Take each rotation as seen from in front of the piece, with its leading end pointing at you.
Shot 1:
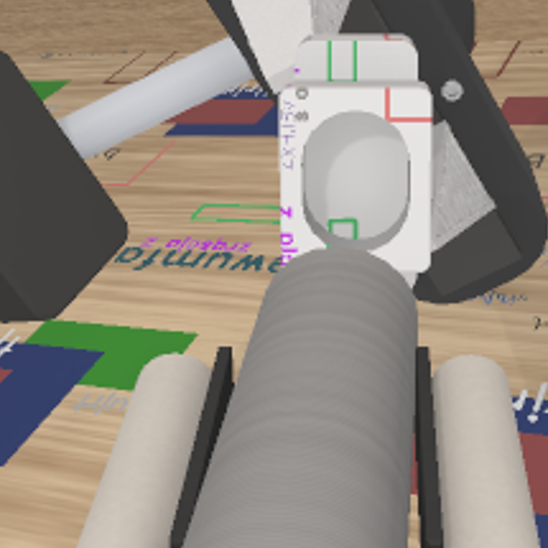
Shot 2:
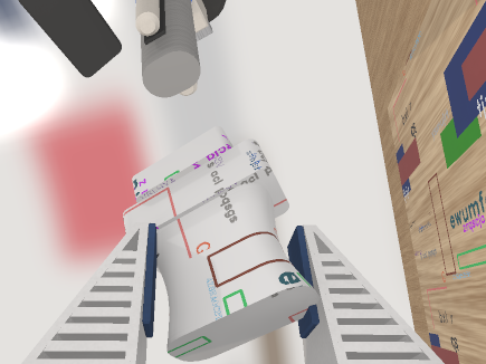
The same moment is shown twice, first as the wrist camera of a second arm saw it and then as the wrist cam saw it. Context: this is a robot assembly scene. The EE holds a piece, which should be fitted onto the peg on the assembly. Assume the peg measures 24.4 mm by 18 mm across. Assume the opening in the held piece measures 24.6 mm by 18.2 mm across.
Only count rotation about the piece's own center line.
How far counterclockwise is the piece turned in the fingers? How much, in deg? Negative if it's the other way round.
-30
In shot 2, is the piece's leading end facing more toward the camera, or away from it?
Away
